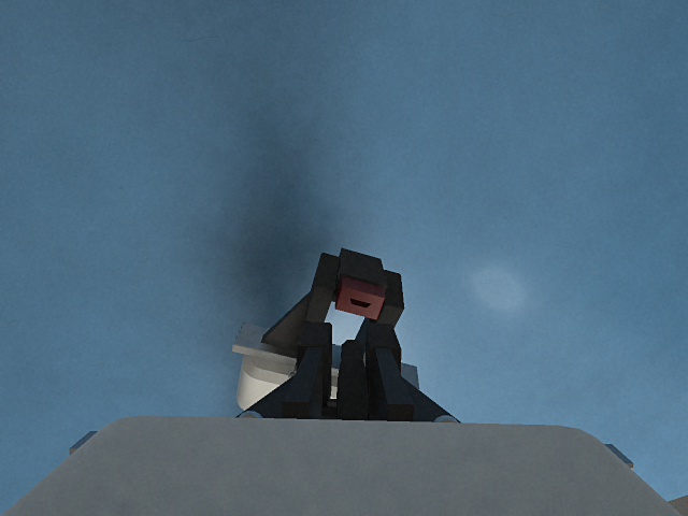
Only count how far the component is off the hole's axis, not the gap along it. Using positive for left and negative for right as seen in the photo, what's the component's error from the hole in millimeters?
+3.7 mm

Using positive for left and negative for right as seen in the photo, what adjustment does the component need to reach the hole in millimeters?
-3.7 mm

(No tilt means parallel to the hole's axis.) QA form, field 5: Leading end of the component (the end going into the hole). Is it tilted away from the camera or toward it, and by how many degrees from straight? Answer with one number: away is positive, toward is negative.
-4°

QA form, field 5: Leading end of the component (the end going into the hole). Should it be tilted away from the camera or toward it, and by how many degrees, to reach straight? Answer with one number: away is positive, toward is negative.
4°

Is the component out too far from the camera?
Yes

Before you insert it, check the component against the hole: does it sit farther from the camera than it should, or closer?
Farther

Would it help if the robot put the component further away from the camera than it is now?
No

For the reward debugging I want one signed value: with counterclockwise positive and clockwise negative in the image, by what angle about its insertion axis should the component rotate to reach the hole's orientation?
-16°

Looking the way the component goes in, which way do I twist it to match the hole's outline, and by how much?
Clockwise, 16°
